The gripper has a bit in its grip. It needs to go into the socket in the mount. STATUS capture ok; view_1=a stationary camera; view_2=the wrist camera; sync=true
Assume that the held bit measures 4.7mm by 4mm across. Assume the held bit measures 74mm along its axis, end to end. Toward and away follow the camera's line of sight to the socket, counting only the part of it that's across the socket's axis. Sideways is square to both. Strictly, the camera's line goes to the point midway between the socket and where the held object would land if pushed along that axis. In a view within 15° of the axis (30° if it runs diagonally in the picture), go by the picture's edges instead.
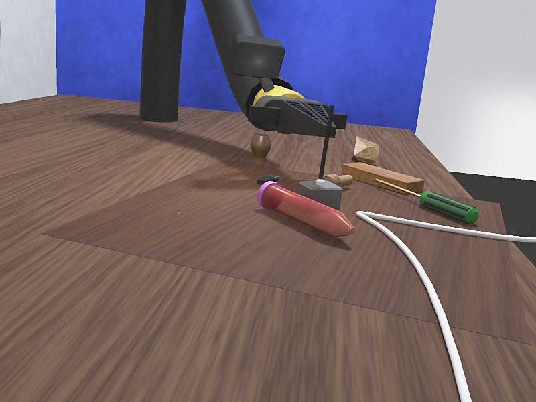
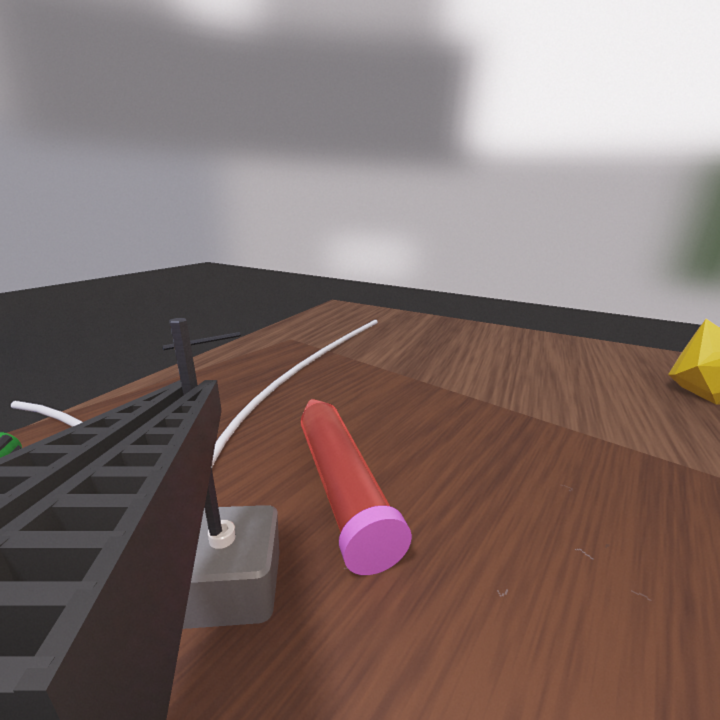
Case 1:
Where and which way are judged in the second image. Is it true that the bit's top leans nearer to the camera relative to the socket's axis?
no
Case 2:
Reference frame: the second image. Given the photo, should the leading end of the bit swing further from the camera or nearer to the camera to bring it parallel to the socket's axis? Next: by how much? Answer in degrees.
2° further
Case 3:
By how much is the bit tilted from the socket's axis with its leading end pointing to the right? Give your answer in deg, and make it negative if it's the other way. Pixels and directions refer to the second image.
2
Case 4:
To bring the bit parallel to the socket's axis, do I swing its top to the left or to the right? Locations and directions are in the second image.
right
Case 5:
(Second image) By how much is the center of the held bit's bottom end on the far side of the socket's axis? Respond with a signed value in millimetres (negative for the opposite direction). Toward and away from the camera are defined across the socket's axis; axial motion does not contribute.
-1.9
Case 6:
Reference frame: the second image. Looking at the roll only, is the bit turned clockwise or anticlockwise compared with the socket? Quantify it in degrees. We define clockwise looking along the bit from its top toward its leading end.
6° clockwise
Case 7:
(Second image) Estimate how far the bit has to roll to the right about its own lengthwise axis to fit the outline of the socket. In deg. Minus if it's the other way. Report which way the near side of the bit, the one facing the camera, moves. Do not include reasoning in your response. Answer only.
6
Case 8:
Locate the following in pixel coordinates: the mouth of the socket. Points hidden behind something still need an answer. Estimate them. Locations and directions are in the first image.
(320, 180)
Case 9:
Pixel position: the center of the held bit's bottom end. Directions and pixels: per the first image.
(320, 178)
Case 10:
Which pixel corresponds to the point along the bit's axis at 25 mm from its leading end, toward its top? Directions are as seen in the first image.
(324, 154)
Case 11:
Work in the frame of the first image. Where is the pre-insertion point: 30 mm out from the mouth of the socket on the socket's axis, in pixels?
(323, 150)
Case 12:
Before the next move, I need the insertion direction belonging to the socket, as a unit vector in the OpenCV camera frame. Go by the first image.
[-0.09, 0.96, 0.27]
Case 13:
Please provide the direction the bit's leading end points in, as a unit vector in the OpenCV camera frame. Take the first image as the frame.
[-0.13, 0.95, 0.27]
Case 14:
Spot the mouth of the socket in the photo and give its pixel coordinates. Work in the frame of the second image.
(221, 528)
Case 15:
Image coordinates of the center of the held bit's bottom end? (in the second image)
(215, 531)
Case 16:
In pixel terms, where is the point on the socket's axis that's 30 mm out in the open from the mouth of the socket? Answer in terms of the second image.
(212, 456)
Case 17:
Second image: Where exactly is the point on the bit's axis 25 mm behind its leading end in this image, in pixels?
(204, 470)
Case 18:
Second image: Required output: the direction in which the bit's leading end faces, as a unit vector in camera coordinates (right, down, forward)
[0.00, 0.93, 0.37]
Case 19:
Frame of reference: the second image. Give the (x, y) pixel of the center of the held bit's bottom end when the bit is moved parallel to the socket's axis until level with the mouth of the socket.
(216, 534)
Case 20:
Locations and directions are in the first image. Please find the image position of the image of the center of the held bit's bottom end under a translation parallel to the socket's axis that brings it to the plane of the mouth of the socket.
(320, 179)
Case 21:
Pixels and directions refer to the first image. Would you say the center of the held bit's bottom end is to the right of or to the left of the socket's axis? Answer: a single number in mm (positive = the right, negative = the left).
-0.2
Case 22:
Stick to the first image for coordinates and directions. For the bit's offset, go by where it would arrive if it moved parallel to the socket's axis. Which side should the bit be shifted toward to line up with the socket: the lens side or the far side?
the lens side
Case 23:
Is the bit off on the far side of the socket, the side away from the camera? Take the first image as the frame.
Yes
